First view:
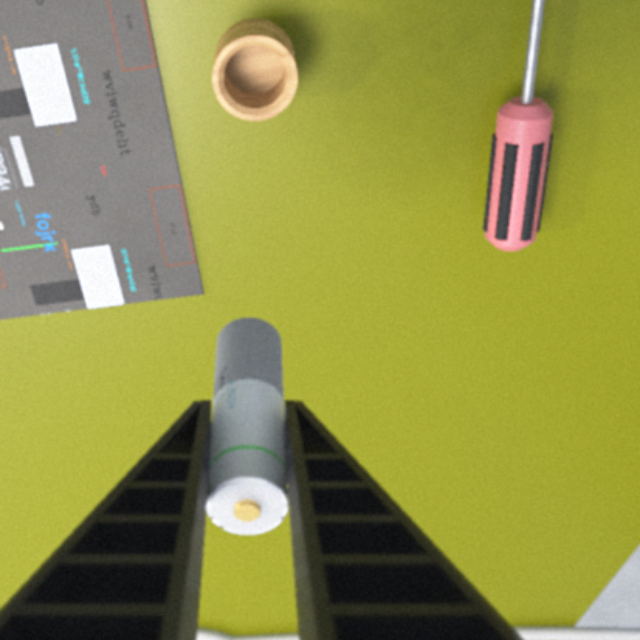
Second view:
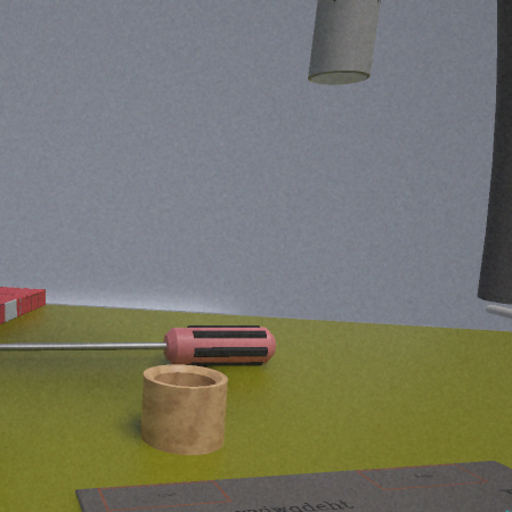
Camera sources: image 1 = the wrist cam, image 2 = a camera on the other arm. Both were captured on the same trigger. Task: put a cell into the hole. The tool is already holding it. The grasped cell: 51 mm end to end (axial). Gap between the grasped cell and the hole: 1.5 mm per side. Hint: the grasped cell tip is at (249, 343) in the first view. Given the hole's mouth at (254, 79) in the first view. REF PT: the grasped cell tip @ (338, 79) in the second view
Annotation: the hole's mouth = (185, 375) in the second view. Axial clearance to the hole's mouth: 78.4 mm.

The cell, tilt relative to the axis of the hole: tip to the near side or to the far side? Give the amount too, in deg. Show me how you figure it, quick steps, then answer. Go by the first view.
If it were straight, the cell would be seen about 33° from end-on
It's seen about 35° from end-on
Its tail end leans 35 - 33 = 2° to the far side, so its tip points to the near side
=> 2 deg to the near side

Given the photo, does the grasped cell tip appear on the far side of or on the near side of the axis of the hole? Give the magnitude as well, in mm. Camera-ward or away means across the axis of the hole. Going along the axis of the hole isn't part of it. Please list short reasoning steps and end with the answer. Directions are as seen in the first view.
The first view: tip at (249, 343), hole at (254, 79)
The second view: tip at (338, 79), hole at (185, 375)
Let g be the gap along the axis, d the offset away from the first view's camera, and s the offset to the right in the first view
s ≈ -2.1 mm
In the first view it looks 55.6 mm out along the axis: 0.29 g + 0.96 d + 0.01 s = 55.6
In the second view it looks 77.1 mm out along the axis: 0.96 g + 0.07 d + 0.27 s = 77.1
Solving: g = 78.4 mm, d = 34.3 mm
=> 34.3 mm to the far side

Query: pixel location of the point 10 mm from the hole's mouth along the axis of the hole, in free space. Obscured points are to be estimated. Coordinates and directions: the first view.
(255, 90)

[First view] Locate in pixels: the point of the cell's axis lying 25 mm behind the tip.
(248, 416)

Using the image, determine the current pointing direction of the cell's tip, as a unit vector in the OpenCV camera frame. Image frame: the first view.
[0.01, -0.60, 0.80]

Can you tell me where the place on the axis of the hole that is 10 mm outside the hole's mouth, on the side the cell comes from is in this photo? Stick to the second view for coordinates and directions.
(186, 340)

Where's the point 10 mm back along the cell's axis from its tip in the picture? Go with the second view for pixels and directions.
(343, 36)

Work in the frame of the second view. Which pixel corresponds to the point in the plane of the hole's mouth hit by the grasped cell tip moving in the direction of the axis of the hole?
(309, 378)

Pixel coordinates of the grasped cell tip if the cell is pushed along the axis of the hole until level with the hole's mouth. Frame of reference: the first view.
(248, 197)

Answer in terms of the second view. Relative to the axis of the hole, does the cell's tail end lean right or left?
right
